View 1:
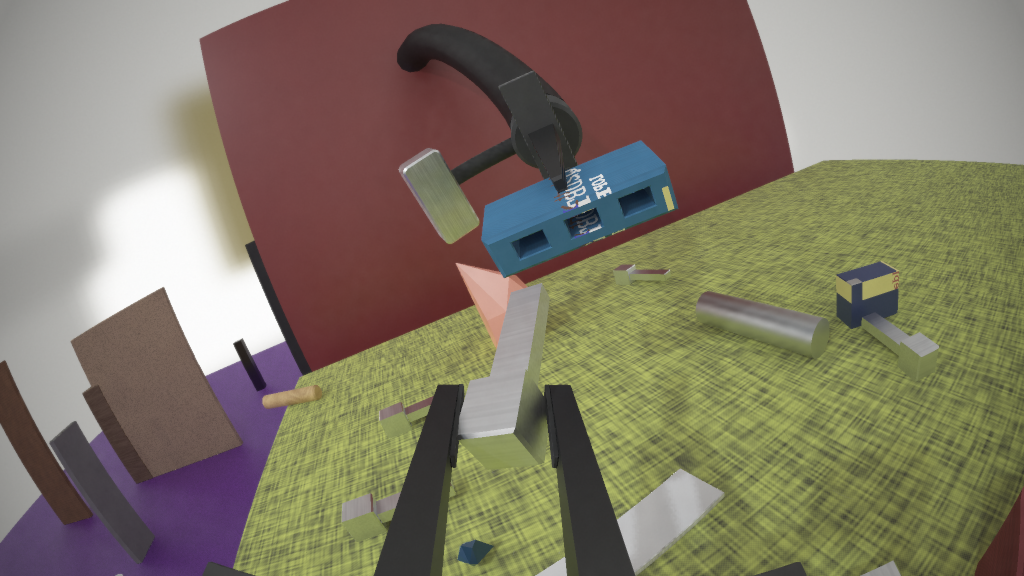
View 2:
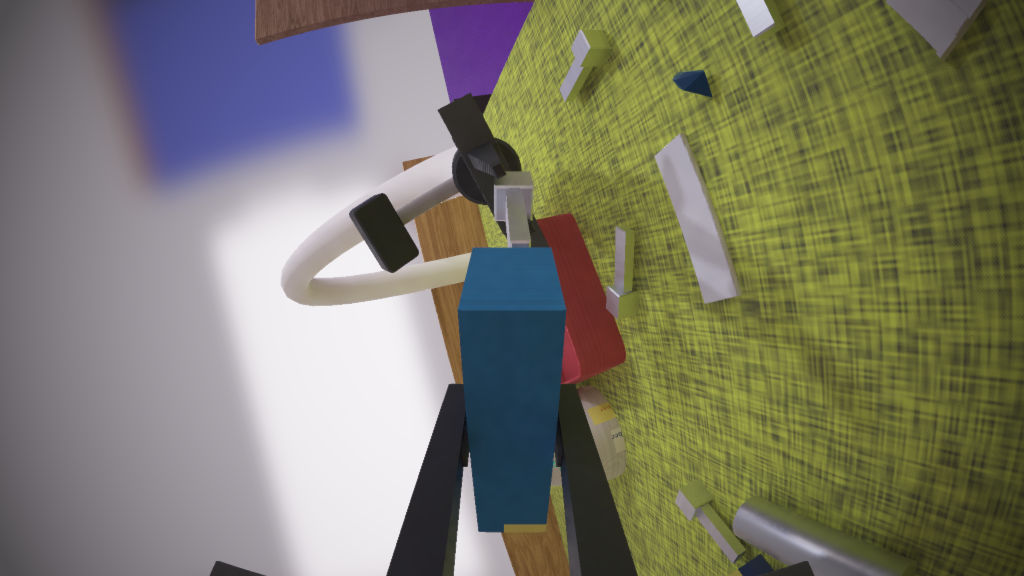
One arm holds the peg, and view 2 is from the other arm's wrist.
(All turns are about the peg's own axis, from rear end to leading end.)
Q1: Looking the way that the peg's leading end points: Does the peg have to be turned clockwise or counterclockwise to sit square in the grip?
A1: clockwise
